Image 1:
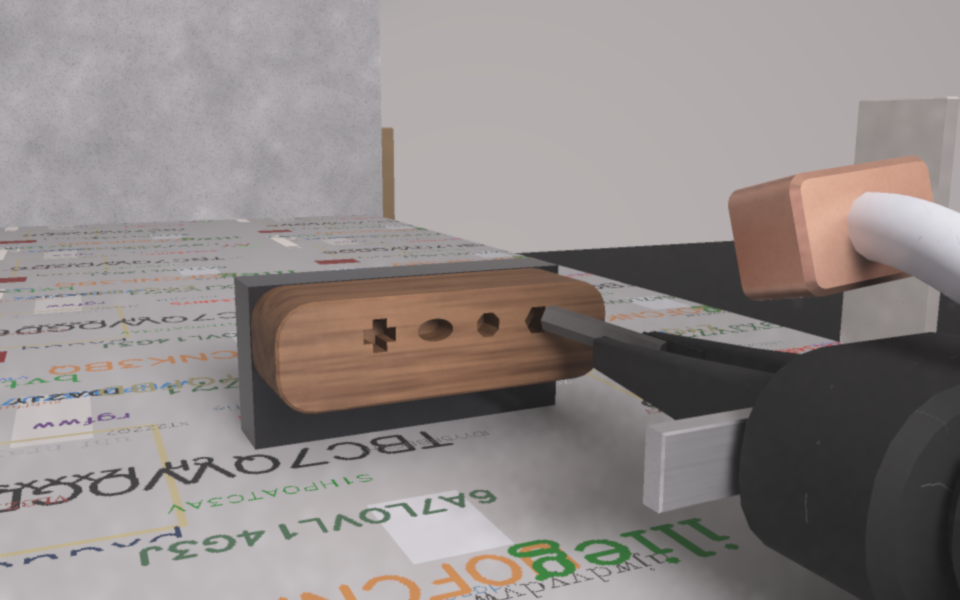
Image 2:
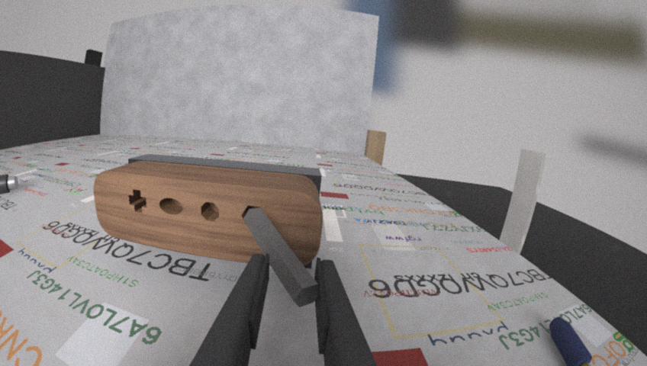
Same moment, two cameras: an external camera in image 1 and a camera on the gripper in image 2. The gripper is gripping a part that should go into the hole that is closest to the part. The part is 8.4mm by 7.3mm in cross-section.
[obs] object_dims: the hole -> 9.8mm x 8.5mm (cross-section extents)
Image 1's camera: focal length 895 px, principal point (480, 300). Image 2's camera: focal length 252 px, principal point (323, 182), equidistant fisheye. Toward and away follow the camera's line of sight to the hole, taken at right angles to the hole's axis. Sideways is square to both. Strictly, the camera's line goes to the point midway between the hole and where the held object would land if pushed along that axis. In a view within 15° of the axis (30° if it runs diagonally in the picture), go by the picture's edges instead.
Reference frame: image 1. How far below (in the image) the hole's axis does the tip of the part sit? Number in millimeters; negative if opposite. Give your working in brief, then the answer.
Tip at (547, 317), hole at (538, 319)
Gap along the axis ≈ 4.2 mm
Pushed straight in, it lands at (541, 314)
Its miss has a component of 5.7 px toward the top of the picture
Scale that way ≈ 3.17 px/mm
Offset = 5.7 / 3.17 = 1.8 mm
Answer: -1.8

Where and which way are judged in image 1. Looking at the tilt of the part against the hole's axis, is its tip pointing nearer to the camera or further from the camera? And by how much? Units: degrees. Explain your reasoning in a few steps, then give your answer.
Tip at (547, 317)
20 mm back along its center line: (605, 336)
If it were straight, that would be at (582, 329)
The difference has a component of 29.2 px further from the camera
At about 2.77 px/mm, that's 29.2 / 2.77 = 10.5 mm
Its tail end leans asin(10.5 / 20) = 32° that way, so its tip points nearer to the camera
Answer: 32 deg nearer
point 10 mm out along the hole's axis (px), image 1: (554, 325)
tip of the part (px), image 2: (254, 217)
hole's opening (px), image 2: (253, 216)
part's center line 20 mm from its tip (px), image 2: (277, 251)
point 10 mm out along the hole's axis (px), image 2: (248, 227)
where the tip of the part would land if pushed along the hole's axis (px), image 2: (256, 213)

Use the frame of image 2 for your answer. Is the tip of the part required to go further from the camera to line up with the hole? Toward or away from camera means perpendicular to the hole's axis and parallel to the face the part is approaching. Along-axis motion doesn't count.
yes

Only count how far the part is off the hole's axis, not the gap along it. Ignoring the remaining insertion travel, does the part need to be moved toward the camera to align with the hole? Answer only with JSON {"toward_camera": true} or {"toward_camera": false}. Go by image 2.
{"toward_camera": false}
